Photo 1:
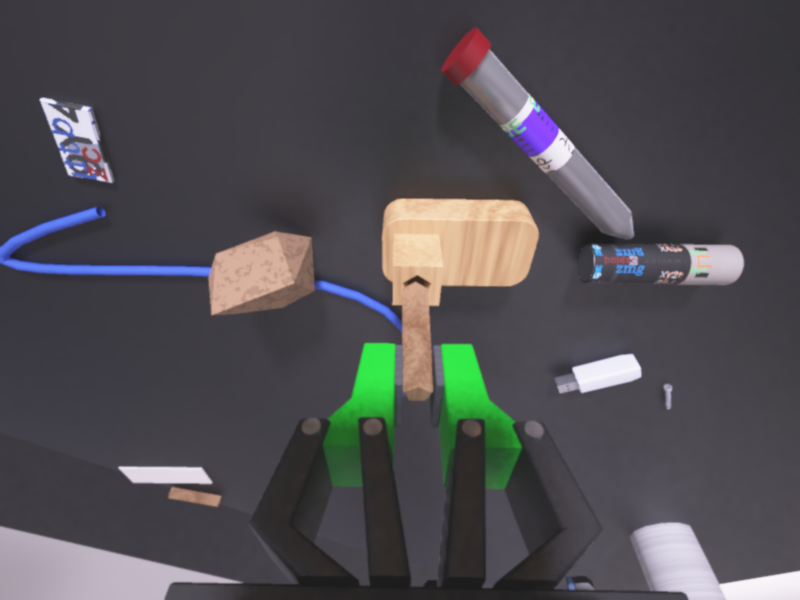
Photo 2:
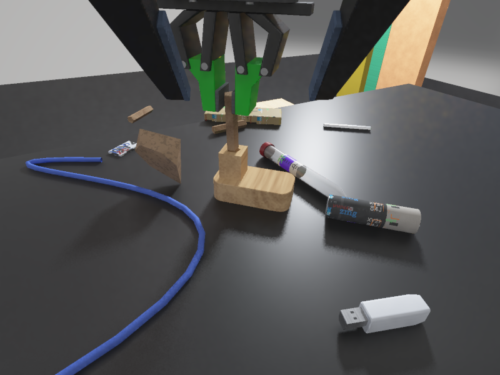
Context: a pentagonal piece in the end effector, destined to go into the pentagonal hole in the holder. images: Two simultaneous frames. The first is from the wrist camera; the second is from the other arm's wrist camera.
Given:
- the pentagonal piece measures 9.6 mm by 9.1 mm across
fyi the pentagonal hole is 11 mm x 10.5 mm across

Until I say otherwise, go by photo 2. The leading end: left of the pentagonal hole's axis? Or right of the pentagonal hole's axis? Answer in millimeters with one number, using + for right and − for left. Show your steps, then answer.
Leading end at (232, 148), pentagonal hole at (233, 149)
Gap along the axis ≈ 1.4 mm
Pushed straight in, it lands at (232, 149)
Its miss has a component of 1.1 px left
Scale that way ≈ 1.25 px/mm
Offset = 1.1 / 1.25 = 0.9 mm
Answer: -0.9

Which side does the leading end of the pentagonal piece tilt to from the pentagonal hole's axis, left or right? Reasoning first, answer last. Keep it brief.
Leading end at (232, 148)
30 mm back along its center line: (230, 113)
If it were straight, that would be at (232, 111)
The difference has a component of 1.2 px left
At about 1.35 px/mm, that's 1.2 / 1.35 = 0.9 mm
Its rear end leans asin(0.9 / 30) = 2° that way, so its leading end points right
Answer: Right

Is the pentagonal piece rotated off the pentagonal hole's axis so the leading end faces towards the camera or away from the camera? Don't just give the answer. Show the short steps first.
If it were straight, the pentagonal piece would be seen about 63° from end-on
It's seen about 58° from end-on
Its rear end leans 63 - 58 = 5° towards the camera, so its leading end points away from the camera
Answer: Away
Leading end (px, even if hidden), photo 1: (415, 290)
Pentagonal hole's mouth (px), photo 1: (416, 286)
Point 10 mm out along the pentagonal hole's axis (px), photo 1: (417, 303)
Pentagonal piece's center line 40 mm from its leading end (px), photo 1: (417, 380)
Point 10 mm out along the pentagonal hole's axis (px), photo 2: (233, 138)
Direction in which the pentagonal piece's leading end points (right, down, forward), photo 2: [0.00, 0.77, 0.64]
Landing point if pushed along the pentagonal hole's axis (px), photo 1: (414, 288)
